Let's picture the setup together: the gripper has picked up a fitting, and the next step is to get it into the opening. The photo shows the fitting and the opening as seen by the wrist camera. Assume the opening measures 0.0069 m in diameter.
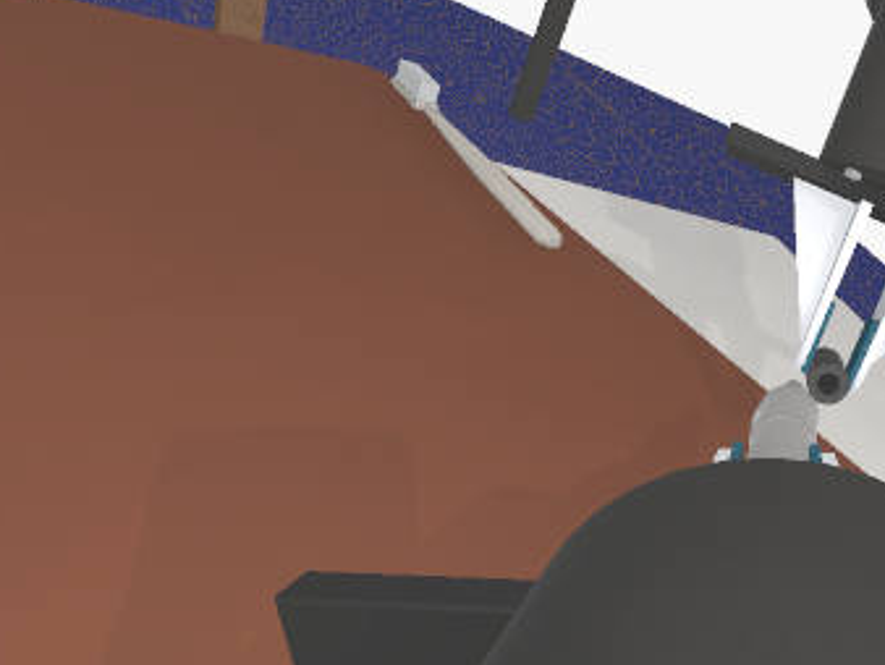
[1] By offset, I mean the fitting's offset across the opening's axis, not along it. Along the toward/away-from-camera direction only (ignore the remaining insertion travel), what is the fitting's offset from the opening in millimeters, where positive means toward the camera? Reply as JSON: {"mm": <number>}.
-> {"mm": 2.7}

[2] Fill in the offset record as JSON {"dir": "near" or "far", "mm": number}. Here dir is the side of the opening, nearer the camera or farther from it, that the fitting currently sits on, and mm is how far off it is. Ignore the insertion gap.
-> {"dir": "near", "mm": 2.7}

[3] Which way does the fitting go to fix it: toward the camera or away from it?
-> Away from the camera, 2.7 mm.

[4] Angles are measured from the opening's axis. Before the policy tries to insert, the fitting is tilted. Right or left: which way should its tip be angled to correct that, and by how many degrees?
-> Left, 4 degrees

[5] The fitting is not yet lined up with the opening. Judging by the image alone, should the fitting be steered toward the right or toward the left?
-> Toward the right
